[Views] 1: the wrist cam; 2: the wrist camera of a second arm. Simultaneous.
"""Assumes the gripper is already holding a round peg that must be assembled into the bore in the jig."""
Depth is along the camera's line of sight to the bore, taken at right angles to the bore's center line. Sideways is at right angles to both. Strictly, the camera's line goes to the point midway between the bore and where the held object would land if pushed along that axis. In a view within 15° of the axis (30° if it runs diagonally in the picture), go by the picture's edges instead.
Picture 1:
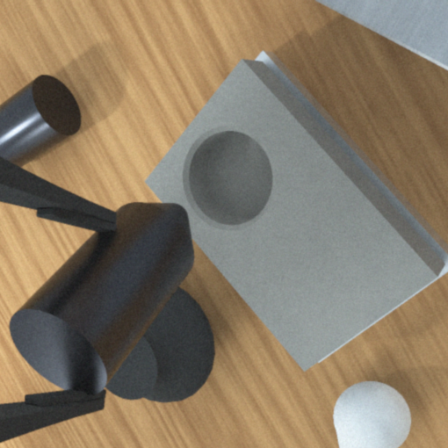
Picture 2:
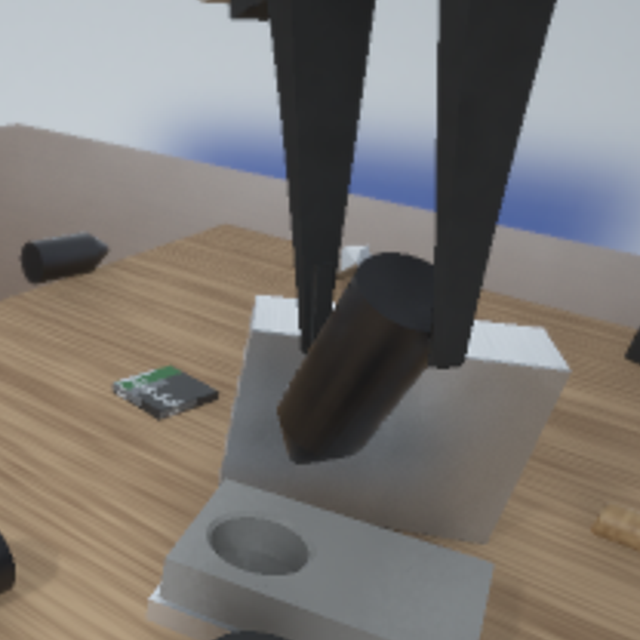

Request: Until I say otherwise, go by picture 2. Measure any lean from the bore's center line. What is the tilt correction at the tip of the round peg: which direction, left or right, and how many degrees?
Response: Right, 13°

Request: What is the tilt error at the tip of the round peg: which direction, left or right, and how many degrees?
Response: Left, 13°

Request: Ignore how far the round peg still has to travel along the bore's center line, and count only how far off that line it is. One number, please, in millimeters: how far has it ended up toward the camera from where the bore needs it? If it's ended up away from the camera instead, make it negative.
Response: +4.1 mm

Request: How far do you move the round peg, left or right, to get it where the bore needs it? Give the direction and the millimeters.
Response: 4.6 mm left

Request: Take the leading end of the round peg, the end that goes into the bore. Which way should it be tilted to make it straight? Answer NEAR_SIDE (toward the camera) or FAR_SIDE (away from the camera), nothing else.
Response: NEAR_SIDE
